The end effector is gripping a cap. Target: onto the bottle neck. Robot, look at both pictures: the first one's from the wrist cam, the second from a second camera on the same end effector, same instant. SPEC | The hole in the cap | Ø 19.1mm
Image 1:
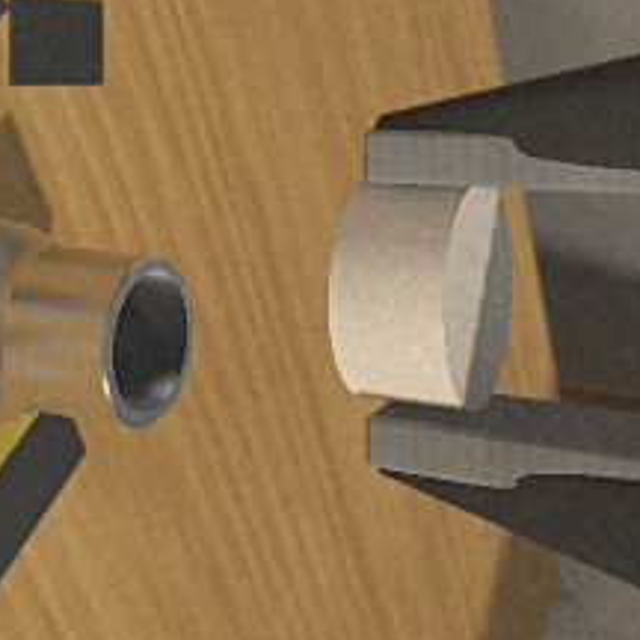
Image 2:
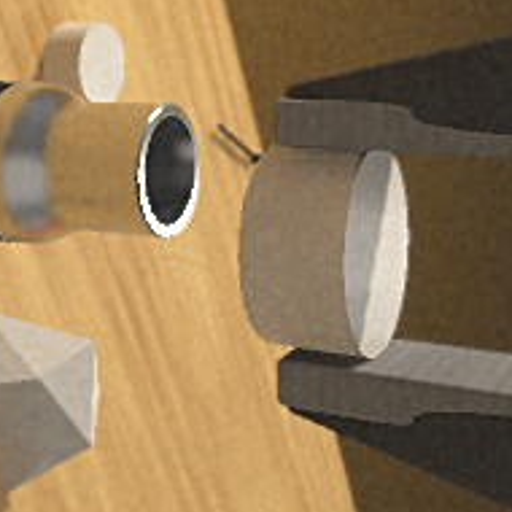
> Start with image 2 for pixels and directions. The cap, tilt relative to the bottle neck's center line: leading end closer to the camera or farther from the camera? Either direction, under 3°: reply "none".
none
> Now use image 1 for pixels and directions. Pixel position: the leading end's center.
(370, 284)
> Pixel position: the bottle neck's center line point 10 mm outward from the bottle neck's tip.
(234, 352)
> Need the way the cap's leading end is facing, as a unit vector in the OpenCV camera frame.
[-0.86, 0.01, 0.52]
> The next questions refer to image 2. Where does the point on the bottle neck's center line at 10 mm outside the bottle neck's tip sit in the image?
(238, 174)
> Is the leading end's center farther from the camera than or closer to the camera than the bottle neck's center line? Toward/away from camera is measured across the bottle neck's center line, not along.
Closer
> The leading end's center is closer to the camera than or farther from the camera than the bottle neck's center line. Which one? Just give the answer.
Closer
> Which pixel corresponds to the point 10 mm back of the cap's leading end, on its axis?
(361, 248)
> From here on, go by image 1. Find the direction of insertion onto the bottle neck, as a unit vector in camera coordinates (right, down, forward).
[-0.86, 0.01, 0.52]
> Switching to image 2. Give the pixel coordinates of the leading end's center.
(277, 240)
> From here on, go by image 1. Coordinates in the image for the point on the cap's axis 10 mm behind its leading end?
(462, 292)
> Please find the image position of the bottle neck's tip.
(152, 341)
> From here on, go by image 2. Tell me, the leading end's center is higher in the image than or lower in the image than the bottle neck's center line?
Lower
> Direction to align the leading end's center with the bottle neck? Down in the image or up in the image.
Up
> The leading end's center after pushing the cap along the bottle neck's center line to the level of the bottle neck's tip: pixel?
(127, 227)
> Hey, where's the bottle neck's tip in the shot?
(170, 170)
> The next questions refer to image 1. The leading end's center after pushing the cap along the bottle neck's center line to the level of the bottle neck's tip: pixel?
(206, 269)
